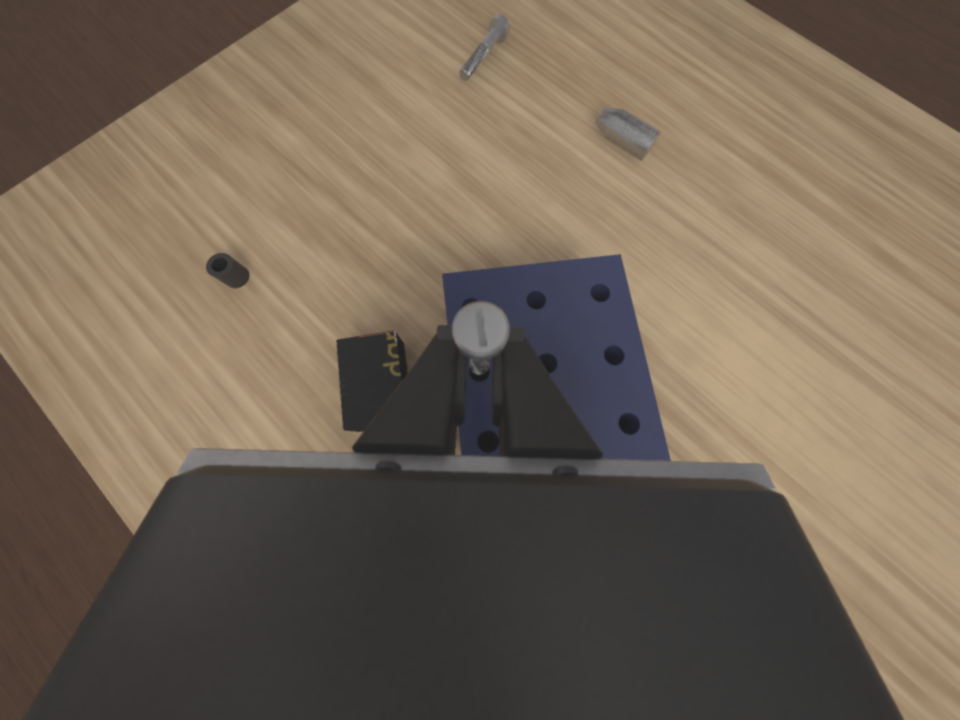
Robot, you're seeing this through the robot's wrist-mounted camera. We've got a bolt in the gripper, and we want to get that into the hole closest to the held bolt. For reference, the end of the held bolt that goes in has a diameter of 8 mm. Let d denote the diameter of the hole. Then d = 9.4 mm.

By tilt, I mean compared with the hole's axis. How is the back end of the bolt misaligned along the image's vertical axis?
Tilted down
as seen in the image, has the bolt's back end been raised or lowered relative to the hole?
it's been lowered.
